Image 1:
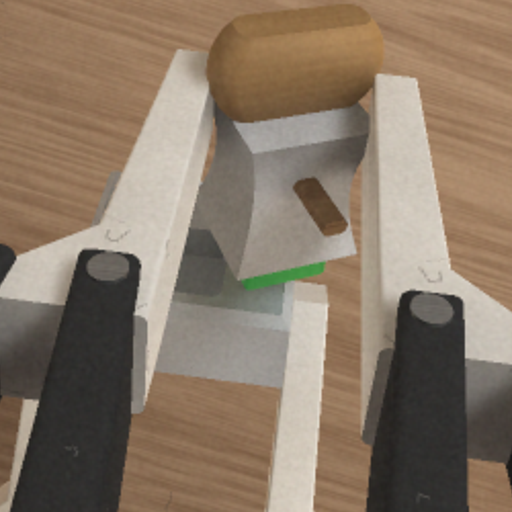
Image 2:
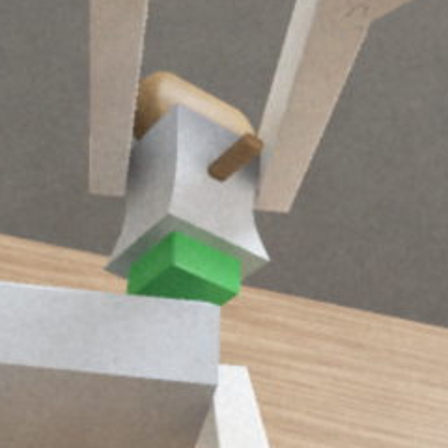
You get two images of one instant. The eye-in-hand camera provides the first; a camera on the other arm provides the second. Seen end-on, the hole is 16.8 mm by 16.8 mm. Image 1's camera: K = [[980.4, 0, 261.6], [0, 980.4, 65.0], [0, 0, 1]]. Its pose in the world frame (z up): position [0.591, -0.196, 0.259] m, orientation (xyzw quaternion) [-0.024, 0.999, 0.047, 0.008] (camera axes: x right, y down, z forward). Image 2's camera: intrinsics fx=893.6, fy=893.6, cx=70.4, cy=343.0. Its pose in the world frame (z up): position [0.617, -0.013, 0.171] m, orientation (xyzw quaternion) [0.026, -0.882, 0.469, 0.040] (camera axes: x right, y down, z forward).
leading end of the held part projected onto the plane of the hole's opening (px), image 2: (180, 325)
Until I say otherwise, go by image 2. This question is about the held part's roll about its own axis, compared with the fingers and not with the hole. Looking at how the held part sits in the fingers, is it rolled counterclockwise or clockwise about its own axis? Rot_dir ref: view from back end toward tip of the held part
counterclockwise
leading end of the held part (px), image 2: (181, 297)
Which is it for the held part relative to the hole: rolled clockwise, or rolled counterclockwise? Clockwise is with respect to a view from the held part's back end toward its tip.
counterclockwise
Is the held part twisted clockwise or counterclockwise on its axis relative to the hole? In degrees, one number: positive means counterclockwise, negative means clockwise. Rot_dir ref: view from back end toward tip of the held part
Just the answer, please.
28
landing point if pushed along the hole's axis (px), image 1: (265, 279)
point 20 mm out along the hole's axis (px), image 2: (98, 232)
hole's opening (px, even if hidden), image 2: (88, 324)
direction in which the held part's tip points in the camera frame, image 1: [-0.10, 0.84, 0.53]
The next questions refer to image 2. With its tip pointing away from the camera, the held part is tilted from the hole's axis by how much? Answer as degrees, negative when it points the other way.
0
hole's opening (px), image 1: (180, 258)
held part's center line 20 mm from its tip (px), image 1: (282, 163)
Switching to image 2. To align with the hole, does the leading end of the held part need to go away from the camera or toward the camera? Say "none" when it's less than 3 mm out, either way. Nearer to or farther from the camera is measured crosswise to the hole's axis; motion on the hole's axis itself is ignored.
none
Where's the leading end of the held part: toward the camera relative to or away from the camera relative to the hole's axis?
toward
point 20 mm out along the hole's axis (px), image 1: (185, 170)
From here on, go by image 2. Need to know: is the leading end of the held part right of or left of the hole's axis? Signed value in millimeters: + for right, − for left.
15.8
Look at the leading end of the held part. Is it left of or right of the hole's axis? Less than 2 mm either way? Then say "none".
right
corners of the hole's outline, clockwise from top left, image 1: (143, 221), (232, 233), (220, 297), (124, 285)
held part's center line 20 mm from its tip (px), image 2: (188, 207)
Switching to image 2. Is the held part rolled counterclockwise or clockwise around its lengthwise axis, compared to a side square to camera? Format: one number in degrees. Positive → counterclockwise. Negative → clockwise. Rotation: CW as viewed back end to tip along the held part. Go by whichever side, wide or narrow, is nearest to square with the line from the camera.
34
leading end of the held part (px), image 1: (268, 254)
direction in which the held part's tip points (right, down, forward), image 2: [-0.12, 0.86, -0.50]
